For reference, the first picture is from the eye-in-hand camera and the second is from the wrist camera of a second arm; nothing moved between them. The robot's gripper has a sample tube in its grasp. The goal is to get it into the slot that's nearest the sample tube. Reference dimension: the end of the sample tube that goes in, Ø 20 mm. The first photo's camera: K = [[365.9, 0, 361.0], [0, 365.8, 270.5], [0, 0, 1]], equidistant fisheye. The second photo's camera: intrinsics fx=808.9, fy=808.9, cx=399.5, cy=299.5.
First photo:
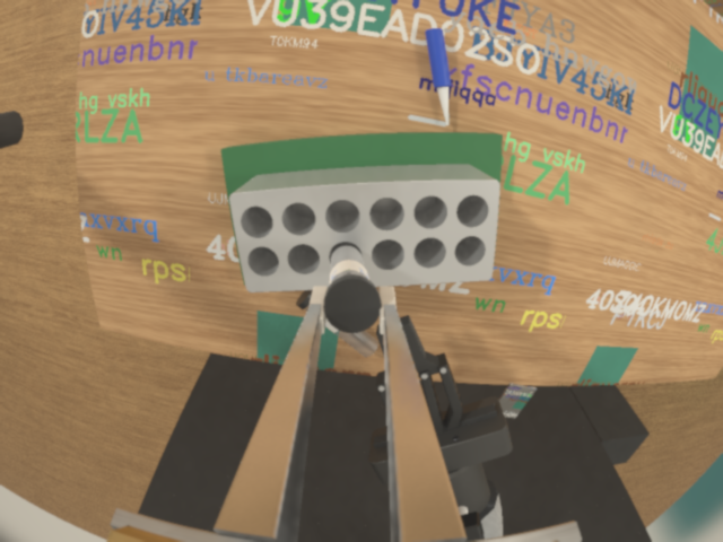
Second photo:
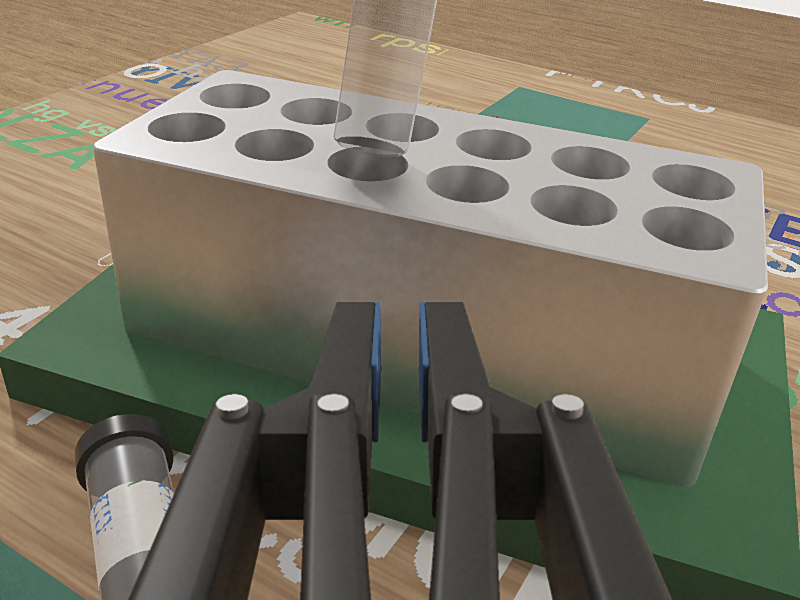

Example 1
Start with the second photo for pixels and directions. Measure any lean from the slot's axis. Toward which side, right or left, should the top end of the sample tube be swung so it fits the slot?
left

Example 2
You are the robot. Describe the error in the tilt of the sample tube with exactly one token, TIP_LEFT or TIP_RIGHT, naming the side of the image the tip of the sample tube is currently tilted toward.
TIP_LEFT

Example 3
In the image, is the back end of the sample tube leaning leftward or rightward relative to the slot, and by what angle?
Rightward, 8°

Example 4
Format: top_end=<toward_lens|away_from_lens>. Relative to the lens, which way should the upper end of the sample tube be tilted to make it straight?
top_end=toward_lens

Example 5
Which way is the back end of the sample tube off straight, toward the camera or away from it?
Away from the camera, by 9°.

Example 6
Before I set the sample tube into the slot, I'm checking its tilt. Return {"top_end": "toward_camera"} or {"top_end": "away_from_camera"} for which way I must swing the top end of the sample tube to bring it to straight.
{"top_end": "toward_camera"}
